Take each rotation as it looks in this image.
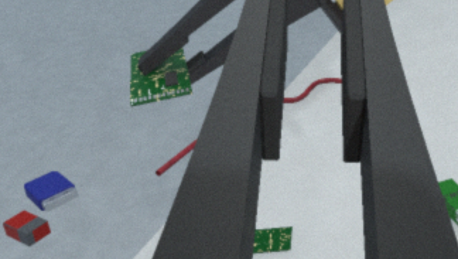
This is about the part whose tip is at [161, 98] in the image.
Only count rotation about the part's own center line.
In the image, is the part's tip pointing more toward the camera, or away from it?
toward
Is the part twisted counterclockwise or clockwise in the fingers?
clockwise
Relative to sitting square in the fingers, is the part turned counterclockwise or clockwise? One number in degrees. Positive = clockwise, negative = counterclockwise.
28
